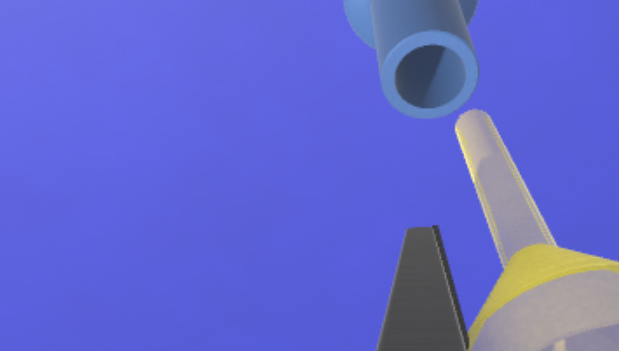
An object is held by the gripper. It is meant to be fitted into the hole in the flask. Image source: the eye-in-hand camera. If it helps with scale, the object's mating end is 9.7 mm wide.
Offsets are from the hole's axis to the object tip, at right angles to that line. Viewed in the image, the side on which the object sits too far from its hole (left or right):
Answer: Right
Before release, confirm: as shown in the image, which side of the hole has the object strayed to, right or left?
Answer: Right
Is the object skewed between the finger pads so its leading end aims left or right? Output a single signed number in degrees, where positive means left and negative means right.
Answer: +4.8
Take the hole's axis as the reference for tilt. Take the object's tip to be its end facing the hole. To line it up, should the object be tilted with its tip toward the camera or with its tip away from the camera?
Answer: Tilt it 2.6° with its tip toward the camera.
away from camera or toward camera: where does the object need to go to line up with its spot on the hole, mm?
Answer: toward camera, 10.3 mm
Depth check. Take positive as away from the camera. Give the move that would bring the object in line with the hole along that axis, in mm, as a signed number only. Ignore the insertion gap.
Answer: -10.3
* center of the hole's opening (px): (430, 77)
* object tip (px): (473, 125)
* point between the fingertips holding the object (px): (543, 255)
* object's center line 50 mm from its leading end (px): (540, 281)
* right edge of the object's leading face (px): (491, 120)
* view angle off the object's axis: 32.4°
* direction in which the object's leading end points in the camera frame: [-0.13, -0.61, 0.78]
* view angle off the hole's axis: 30.7°
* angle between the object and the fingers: 13.3°
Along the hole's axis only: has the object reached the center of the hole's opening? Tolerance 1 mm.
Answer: no
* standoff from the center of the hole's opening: 5.9 mm
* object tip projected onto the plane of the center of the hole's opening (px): (469, 110)
